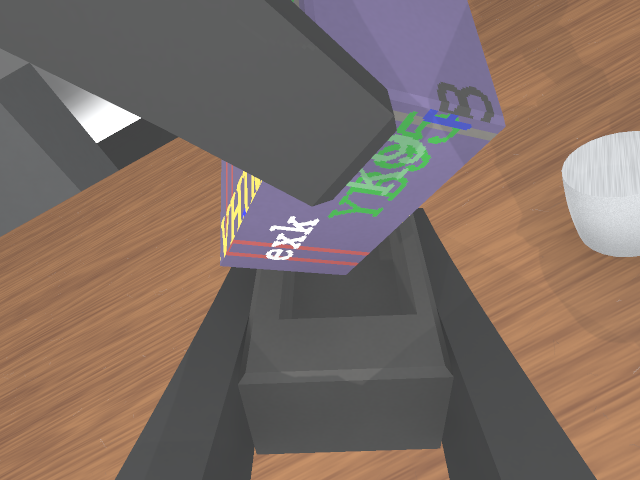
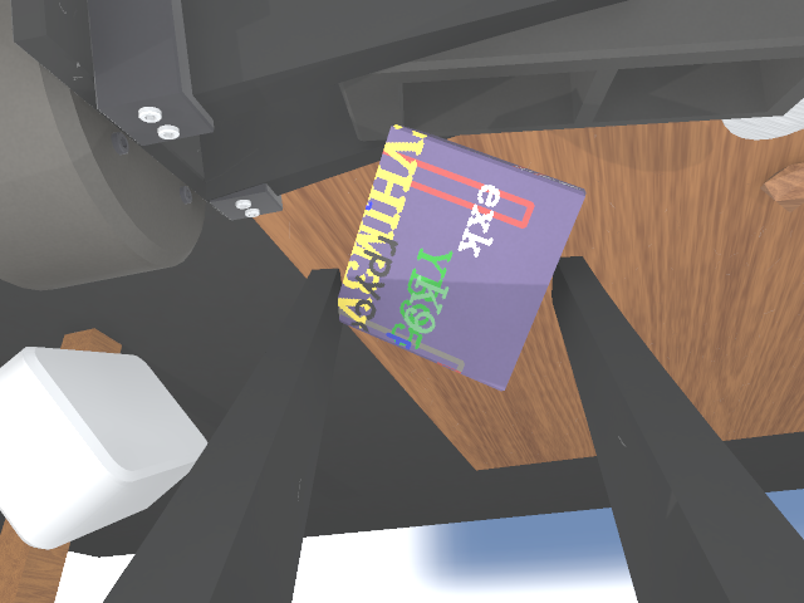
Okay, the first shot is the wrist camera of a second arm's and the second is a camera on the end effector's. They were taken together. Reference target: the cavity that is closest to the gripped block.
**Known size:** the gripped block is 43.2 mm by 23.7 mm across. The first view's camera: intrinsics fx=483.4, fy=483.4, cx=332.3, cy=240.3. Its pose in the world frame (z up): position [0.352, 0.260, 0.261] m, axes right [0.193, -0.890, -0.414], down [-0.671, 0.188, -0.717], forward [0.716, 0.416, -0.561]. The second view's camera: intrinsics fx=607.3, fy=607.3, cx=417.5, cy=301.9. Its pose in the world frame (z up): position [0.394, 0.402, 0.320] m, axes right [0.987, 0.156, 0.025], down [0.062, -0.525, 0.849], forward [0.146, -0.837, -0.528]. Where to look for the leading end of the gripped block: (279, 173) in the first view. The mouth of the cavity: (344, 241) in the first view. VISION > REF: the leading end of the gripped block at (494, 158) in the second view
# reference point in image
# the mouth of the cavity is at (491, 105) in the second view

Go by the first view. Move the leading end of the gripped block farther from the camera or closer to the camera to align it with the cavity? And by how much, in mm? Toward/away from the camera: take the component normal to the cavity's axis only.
0.4 mm farther
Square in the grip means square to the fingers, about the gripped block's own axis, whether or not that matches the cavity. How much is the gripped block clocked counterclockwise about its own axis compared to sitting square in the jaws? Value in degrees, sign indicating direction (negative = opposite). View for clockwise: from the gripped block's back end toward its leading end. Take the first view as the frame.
+14
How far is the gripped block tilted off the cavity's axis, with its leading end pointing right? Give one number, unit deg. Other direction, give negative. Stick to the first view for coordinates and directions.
-23
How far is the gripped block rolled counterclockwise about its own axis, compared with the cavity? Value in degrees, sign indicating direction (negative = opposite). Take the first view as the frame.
+9
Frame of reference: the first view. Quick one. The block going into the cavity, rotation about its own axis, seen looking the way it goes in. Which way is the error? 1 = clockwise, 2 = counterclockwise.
2
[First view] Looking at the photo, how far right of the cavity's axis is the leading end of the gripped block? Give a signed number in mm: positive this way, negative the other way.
-12.6
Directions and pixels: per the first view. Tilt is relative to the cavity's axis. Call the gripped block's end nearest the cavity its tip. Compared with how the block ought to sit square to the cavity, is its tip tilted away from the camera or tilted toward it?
Away from the camera
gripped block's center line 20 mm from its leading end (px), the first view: (314, 108)
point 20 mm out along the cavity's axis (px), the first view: (341, 164)
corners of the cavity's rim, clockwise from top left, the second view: (395, 83), (597, 70), (574, 123), (404, 133)
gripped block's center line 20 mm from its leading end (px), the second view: (464, 241)
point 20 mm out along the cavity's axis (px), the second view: (496, 181)
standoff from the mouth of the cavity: 19.3 mm
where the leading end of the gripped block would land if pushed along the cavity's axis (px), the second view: (489, 79)
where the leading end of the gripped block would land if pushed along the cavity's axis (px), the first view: (289, 247)
